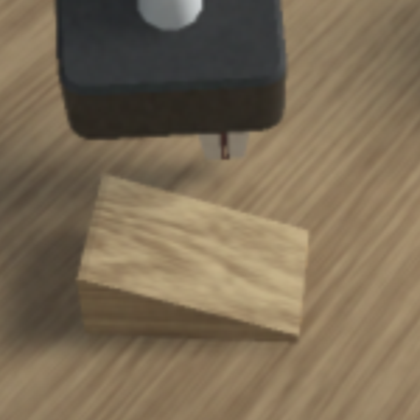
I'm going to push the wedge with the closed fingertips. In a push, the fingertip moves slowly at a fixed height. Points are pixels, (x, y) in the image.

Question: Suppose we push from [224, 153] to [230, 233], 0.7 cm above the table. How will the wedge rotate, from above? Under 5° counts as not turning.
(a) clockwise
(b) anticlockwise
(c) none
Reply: a
